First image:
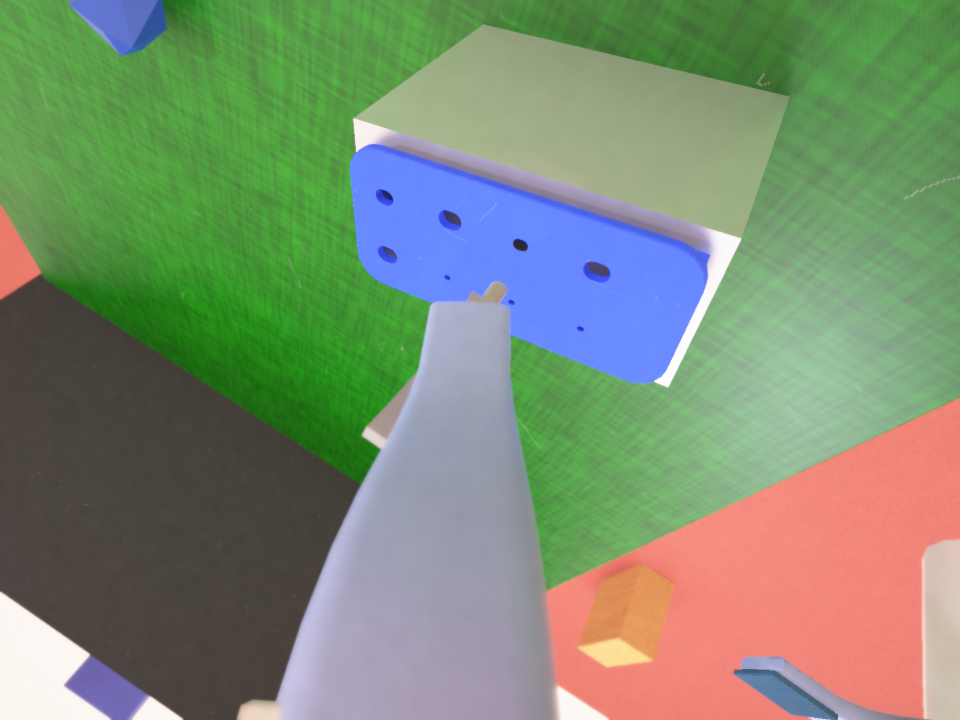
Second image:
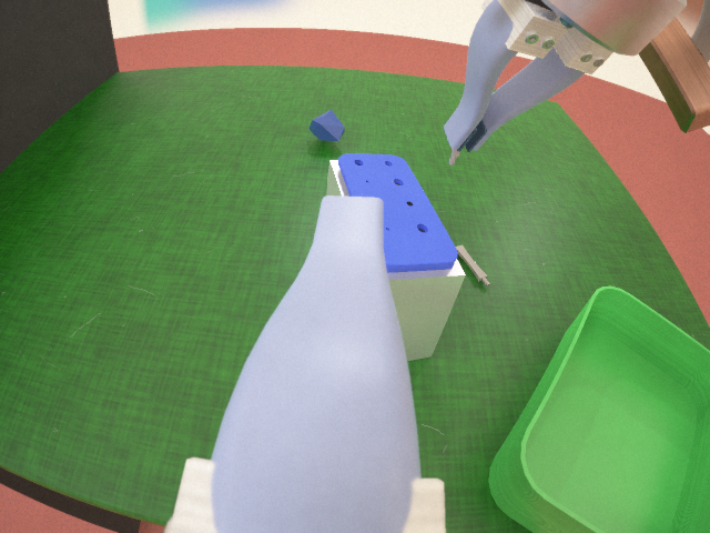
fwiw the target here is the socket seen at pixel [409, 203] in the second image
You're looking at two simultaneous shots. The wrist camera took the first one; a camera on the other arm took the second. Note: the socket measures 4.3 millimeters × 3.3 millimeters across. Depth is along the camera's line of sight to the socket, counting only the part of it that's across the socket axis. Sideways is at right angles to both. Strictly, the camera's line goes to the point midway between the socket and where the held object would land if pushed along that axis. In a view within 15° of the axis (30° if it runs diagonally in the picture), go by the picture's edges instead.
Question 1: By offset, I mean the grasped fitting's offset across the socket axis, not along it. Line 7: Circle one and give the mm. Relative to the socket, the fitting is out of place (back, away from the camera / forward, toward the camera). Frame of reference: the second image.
Forward, toward the camera, 1.1 mm
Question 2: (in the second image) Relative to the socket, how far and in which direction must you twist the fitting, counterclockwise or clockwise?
Twist it 21° counterclockwise.
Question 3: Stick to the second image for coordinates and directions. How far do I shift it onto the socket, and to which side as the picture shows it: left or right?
14.7 mm to the left
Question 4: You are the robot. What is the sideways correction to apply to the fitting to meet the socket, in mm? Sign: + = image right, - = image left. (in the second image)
-14.7 mm
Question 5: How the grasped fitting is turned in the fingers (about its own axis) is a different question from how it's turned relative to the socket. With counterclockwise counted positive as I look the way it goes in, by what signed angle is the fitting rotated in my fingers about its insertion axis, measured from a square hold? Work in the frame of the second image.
-25°
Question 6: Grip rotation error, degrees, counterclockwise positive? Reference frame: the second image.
-25°
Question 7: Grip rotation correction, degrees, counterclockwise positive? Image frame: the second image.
+25°
